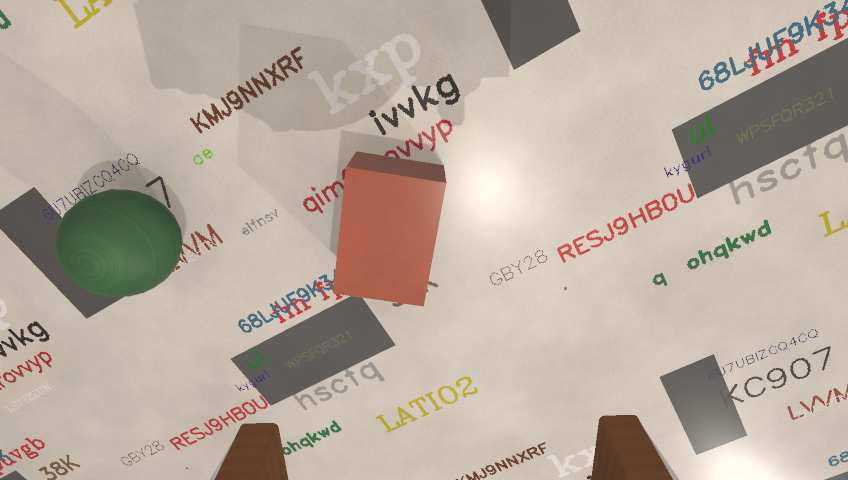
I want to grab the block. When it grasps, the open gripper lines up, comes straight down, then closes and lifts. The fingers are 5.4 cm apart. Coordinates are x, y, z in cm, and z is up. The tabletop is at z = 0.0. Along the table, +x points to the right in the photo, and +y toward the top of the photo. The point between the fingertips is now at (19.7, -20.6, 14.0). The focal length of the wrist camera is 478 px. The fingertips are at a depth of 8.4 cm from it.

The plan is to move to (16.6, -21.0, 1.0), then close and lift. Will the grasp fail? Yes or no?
Yes

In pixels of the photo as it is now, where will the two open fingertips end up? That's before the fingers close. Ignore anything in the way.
(297, 225) and (421, 221)
